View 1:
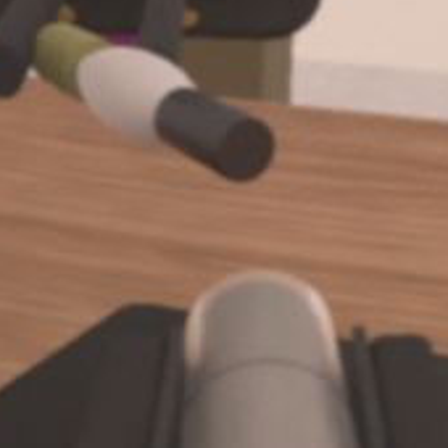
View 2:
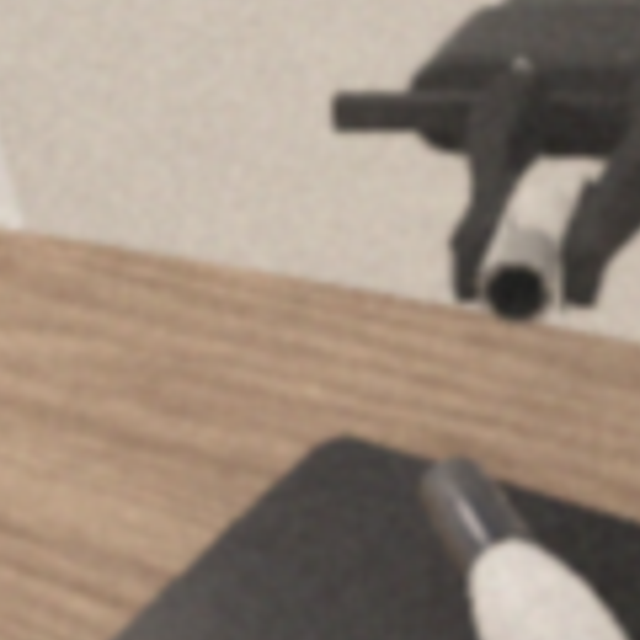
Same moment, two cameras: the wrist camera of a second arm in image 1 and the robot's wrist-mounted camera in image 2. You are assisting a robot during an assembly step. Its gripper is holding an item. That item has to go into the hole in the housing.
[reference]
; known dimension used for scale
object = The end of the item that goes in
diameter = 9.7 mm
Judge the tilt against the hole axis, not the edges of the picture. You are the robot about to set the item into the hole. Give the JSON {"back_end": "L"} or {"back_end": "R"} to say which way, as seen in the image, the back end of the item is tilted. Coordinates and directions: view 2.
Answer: {"back_end": "R"}
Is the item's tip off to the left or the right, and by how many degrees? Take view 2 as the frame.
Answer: The left, 28°
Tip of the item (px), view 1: [247, 150]
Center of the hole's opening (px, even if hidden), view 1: [259, 334]
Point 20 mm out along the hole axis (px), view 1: [253, 252]
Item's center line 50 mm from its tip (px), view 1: [103, 76]
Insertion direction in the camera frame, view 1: [0.04, 0.19, -0.98]
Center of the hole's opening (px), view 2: [515, 294]
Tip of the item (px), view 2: [453, 486]
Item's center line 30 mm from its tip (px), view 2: [537, 622]
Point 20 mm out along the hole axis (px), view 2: [496, 351]
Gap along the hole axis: 56.6 mm
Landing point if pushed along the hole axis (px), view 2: [514, 293]
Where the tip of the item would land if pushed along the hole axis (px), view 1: [260, 332]
